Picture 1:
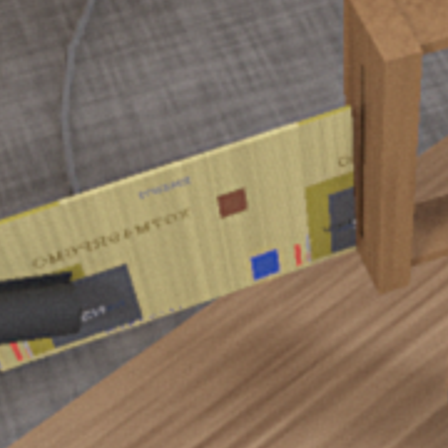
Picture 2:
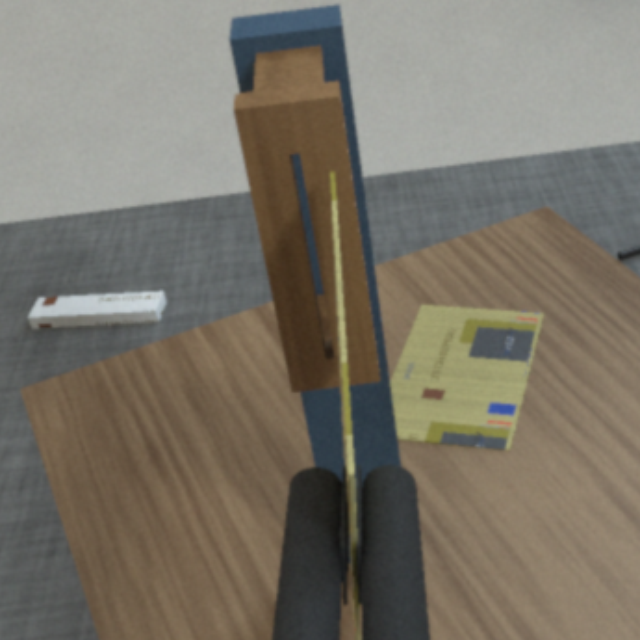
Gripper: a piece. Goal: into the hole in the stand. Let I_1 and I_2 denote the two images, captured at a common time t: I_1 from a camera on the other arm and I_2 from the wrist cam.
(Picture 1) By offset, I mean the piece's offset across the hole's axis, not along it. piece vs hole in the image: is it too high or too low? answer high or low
low
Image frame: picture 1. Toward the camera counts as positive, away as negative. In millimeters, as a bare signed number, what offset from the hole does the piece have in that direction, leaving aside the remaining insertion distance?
2.1
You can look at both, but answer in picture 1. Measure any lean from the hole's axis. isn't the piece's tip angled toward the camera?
yes
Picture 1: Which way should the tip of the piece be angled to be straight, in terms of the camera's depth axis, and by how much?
Away from the camera, 3°
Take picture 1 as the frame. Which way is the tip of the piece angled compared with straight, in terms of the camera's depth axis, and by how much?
Toward the camera, 3°
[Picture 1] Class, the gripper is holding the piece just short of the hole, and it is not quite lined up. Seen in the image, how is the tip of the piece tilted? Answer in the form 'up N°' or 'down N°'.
up 2°
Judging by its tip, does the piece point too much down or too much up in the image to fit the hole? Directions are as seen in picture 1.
up
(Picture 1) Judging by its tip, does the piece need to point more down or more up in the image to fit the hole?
down
